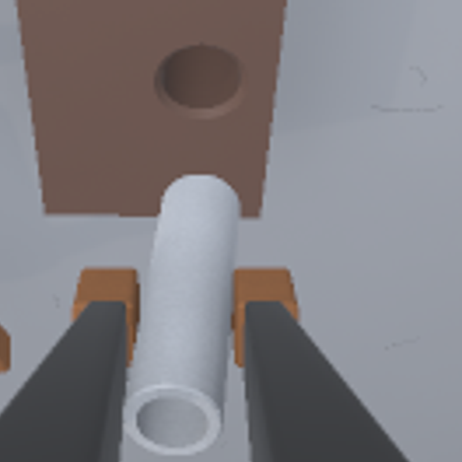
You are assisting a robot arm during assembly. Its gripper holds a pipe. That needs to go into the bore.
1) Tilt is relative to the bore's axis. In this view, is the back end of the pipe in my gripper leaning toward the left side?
Yes

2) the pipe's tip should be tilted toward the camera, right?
yes

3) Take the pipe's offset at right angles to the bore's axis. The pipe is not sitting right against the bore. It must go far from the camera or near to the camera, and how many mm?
Near to the camera, by 3.5 mm.

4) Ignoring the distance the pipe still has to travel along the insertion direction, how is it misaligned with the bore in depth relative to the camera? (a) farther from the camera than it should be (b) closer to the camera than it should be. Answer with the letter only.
a

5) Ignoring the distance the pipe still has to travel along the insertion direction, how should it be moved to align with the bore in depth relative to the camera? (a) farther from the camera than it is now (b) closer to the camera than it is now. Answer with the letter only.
b
